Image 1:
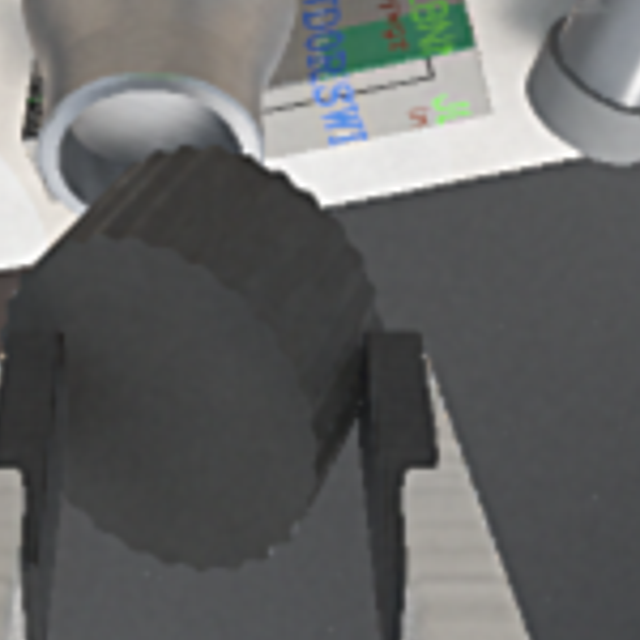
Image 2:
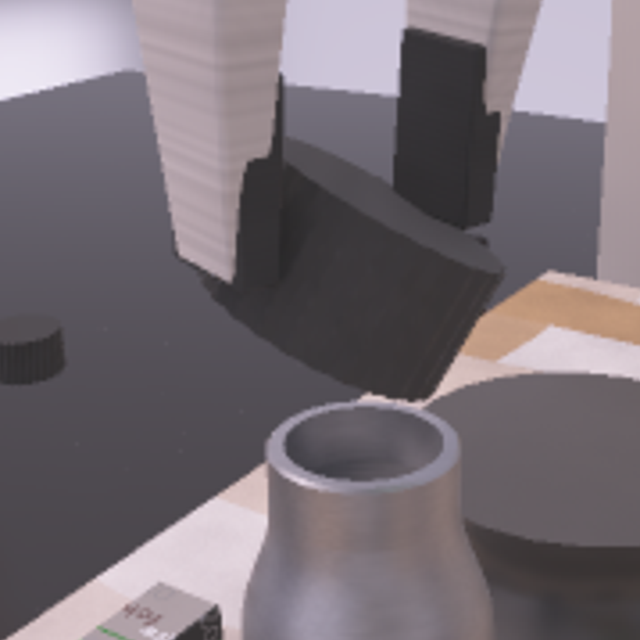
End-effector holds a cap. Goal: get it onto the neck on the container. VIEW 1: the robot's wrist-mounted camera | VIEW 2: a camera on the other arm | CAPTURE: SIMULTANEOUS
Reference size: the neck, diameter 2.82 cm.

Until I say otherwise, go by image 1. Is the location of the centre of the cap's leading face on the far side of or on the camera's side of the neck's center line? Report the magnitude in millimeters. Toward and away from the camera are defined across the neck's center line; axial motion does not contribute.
2.2 mm to the camera's side

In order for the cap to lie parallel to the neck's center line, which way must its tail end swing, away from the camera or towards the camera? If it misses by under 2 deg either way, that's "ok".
away

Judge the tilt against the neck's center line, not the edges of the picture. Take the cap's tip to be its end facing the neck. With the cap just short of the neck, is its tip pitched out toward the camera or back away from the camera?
Back away from the camera
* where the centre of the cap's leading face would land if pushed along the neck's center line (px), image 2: [320, 468]
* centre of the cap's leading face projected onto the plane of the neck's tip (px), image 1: [228, 149]
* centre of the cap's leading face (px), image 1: [230, 295]
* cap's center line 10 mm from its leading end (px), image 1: [189, 350]

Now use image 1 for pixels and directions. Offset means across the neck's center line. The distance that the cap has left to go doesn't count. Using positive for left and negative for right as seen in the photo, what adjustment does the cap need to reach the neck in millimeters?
+9.6 mm

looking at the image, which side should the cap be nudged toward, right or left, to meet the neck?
left
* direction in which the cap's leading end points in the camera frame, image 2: [-0.50, 0.83, 0.23]
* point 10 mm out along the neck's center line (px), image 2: [362, 377]
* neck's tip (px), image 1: [150, 160]
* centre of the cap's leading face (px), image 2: [316, 326]
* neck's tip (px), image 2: [363, 441]
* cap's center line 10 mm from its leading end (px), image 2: [353, 260]
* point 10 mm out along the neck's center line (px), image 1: [147, 227]

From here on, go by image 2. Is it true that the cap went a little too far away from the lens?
No

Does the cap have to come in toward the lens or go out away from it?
out
